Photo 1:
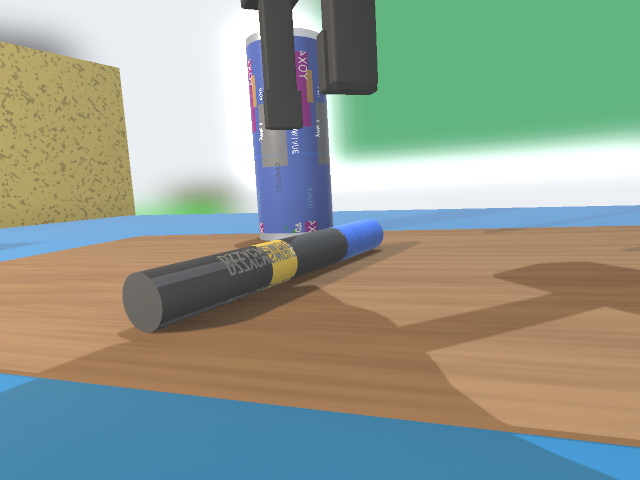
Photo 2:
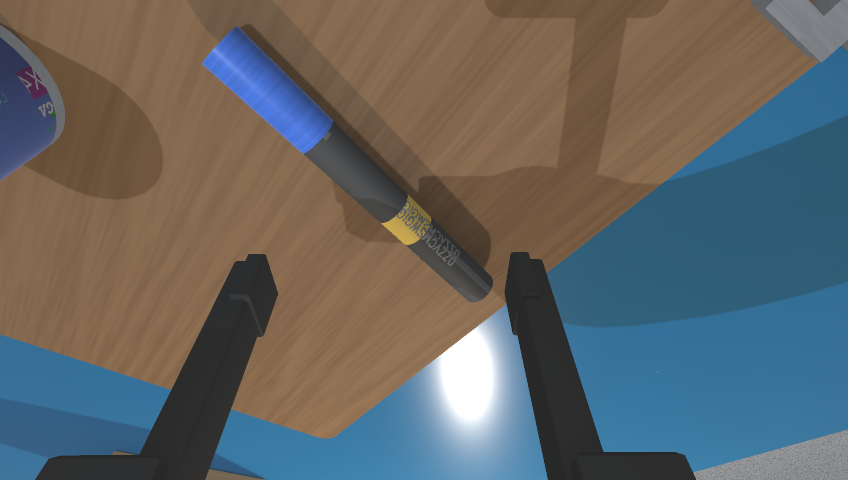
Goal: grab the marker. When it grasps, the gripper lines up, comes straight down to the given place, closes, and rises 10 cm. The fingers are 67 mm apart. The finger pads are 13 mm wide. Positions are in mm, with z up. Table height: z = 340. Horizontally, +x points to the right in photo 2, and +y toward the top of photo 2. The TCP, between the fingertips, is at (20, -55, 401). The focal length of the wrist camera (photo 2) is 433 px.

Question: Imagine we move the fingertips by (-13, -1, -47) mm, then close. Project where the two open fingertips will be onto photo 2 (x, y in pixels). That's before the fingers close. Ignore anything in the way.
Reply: (271, 189) and (451, 188)

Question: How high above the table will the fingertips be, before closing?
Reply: 15 mm

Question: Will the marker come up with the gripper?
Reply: No

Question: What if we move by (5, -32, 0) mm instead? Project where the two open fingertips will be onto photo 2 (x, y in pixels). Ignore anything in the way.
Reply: (308, 344) and (509, 343)

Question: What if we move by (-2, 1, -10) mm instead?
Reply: (276, 248) and (496, 247)

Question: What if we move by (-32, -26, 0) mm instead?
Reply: (193, 332) and (399, 330)
